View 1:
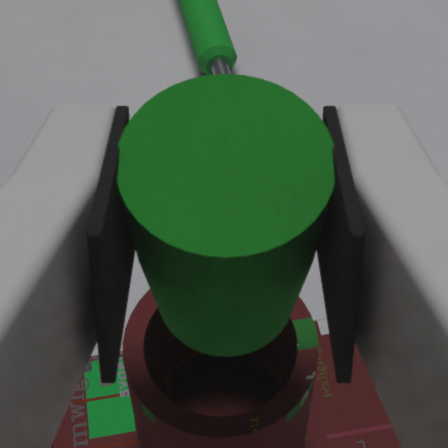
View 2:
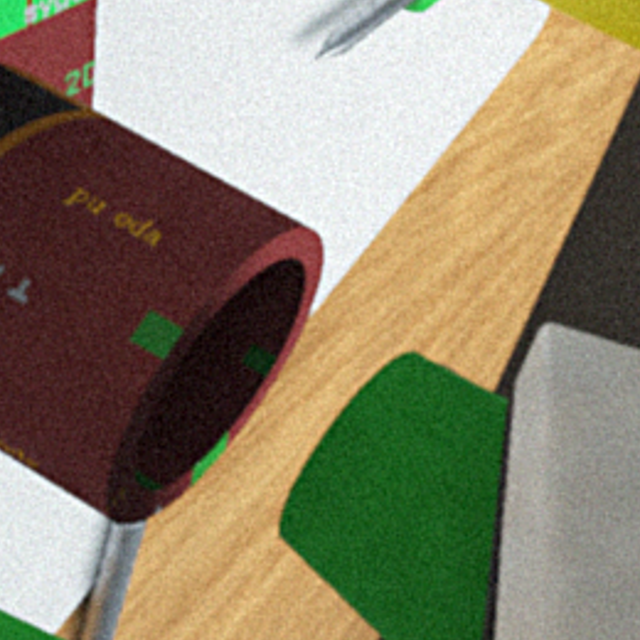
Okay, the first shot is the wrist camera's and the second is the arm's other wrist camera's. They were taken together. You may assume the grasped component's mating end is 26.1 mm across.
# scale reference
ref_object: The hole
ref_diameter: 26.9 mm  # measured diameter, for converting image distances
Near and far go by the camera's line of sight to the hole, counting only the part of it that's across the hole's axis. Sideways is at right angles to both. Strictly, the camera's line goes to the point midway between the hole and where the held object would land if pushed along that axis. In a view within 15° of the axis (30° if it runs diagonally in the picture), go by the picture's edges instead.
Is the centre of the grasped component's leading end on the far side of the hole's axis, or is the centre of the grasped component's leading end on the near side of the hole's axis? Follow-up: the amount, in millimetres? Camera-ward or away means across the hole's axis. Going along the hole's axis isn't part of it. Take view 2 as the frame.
far side, 1.4 mm

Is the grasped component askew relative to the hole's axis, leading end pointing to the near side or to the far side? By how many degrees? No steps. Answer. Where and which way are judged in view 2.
far side, 4°

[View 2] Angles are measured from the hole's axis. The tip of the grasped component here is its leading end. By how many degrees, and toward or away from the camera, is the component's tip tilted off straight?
4 degrees, away from the camera.

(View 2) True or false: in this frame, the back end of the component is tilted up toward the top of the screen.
False
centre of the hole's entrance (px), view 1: [220, 343]
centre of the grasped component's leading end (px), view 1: [225, 290]
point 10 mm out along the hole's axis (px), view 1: [220, 313]
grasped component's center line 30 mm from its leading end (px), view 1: [225, 192]
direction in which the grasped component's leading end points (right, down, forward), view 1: [0.00, 0.56, 0.83]
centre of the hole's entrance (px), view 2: [228, 370]
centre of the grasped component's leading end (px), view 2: [354, 443]
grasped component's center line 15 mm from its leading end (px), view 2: [469, 526]
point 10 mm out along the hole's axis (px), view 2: [307, 416]
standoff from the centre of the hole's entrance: 15.4 mm
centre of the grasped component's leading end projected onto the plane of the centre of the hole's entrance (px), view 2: [232, 372]
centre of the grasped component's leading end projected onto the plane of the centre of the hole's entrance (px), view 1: [226, 338]

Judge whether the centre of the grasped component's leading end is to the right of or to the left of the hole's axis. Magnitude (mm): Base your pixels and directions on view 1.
right, 1.0 mm

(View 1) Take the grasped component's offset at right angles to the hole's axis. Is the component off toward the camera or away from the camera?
away from the camera

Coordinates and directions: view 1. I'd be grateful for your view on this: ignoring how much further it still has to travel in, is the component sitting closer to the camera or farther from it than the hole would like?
farther
